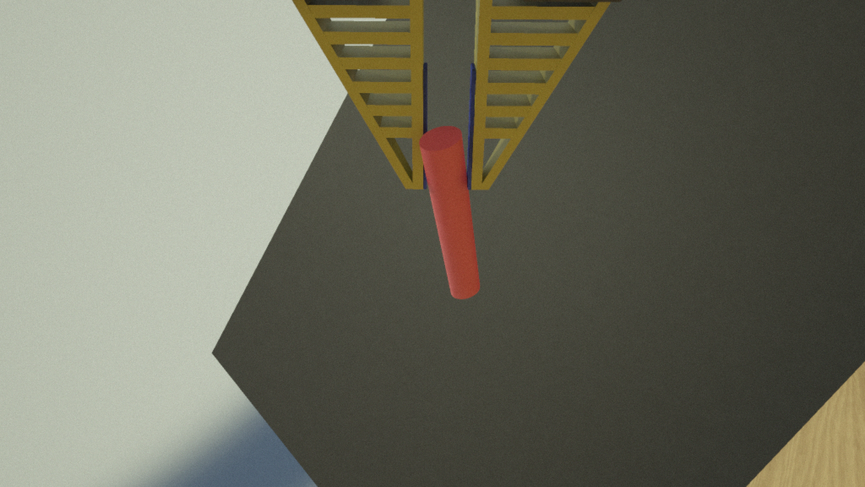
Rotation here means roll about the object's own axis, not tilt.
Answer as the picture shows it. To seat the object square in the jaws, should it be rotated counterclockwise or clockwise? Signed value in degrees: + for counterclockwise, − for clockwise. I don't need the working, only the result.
-18

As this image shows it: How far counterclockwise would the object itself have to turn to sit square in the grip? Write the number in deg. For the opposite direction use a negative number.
-18

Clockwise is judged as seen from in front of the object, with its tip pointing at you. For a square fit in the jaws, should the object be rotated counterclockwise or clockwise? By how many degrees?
Counterclockwise, 18 degrees
